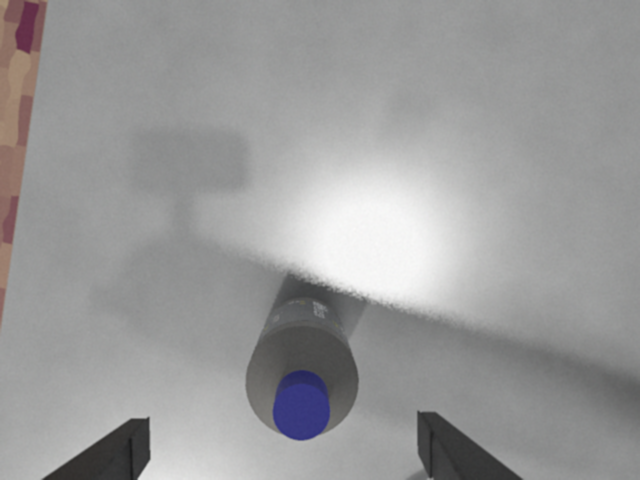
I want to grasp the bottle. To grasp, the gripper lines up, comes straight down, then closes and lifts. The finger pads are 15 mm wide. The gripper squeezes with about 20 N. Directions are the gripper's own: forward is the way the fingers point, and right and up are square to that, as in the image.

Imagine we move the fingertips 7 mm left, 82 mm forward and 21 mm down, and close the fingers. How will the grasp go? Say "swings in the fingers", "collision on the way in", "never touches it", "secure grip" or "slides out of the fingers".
secure grip

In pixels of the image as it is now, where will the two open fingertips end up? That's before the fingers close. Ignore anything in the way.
[187, 408] and [366, 404]

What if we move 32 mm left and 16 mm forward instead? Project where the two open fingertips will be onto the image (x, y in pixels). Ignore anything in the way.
[76, 420] and [321, 415]

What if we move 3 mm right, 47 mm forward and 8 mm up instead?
[190, 371] and [399, 366]
